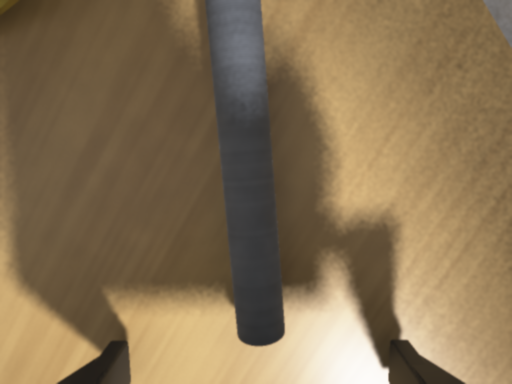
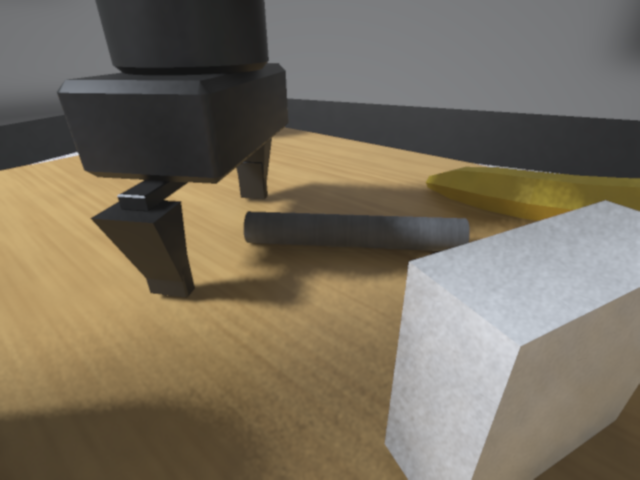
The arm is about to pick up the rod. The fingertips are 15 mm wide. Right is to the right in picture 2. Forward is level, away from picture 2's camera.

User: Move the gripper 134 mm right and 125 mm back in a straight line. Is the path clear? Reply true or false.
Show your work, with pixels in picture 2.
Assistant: Path of the gripper's tip: [223, 233] to [616, 453]
Height above the table: 3 mm to 3 mm
After 71 mm, a finger hits the rod at [343, 223].
Answer: false
